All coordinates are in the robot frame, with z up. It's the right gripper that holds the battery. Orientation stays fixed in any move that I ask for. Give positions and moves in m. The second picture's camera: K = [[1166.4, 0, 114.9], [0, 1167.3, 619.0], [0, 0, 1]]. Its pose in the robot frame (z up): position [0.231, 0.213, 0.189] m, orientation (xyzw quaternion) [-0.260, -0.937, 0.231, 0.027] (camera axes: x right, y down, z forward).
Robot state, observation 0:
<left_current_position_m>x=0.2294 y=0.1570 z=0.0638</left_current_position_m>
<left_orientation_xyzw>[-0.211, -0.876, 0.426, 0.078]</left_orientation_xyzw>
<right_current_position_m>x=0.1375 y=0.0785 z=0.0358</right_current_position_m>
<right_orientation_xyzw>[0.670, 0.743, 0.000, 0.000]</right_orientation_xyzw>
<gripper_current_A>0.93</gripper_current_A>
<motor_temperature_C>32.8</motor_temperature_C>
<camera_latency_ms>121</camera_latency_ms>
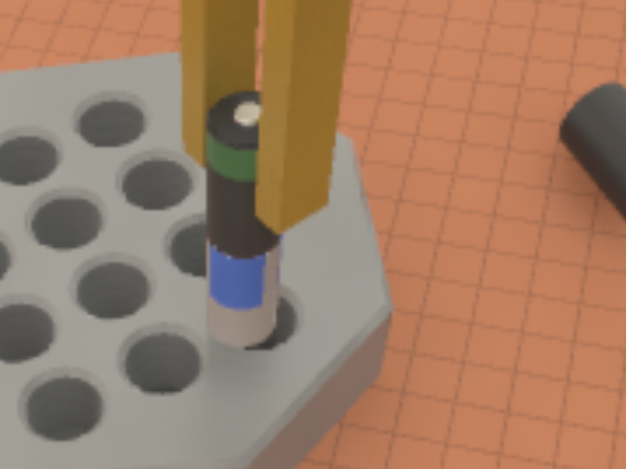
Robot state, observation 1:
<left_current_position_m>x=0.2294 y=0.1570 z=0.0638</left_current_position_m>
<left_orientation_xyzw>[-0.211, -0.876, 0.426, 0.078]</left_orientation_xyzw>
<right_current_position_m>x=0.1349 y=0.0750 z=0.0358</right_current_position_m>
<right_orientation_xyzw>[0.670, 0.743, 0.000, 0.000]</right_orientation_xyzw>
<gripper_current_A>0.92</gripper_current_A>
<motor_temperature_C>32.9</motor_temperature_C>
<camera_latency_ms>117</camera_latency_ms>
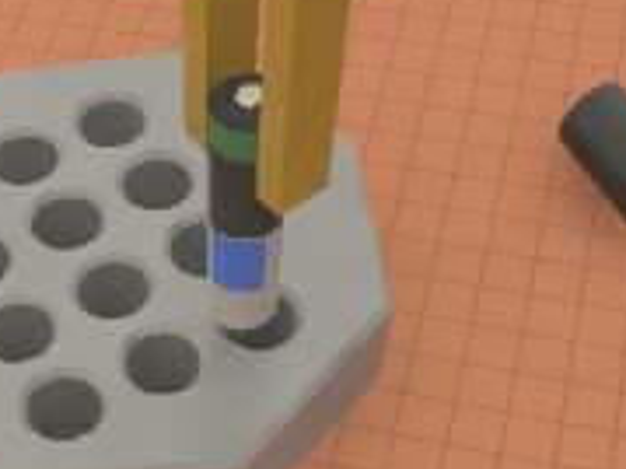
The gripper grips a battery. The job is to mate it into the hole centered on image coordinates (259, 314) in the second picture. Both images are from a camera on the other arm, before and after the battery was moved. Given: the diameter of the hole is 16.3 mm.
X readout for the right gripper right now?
0.1349
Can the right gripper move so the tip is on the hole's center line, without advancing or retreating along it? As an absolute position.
x=0.1302 y=0.0746 z=0.0358
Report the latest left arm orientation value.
[-0.211, -0.876, 0.426, 0.078]
